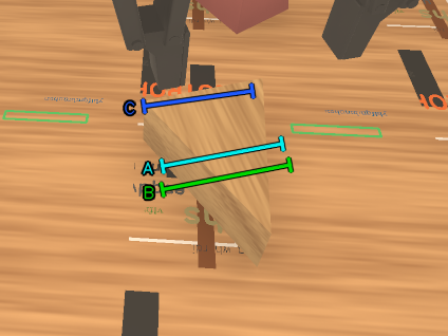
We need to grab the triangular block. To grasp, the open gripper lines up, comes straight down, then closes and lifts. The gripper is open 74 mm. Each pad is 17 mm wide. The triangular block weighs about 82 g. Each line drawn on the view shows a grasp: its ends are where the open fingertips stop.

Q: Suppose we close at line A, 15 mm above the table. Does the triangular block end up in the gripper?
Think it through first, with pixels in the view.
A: Open fingertips: [162, 166] and [282, 143]
Way in: clear.
The fingers overlap it by 23 mm from their tips.
Width at the pads: 54 mm
Once gripped, the pads press on it about 20° from head-on.
Weight: about 82 g
Center of mass: [219, 150], 1 mm horizontally from the middle of where it's gripped
The pads can hold that.
Answer: Yes
